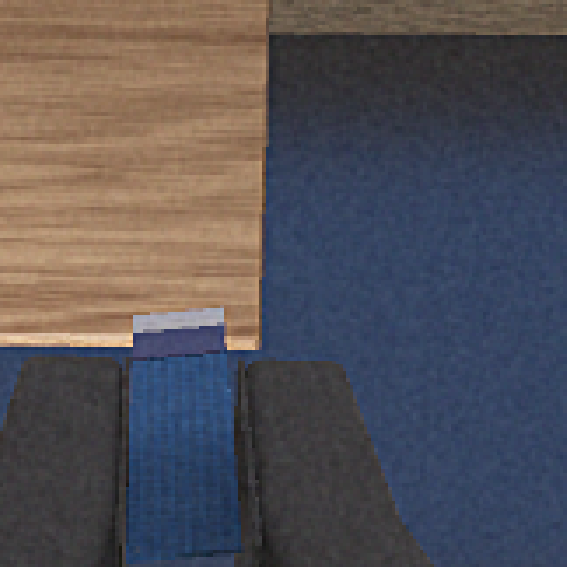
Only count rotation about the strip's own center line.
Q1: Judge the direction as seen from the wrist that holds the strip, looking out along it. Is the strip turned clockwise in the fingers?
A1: No
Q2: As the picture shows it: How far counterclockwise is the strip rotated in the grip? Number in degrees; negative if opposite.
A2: 7
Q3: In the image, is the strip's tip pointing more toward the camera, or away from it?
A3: Away
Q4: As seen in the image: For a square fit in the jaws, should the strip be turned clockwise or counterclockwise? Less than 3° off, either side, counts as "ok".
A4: Clockwise
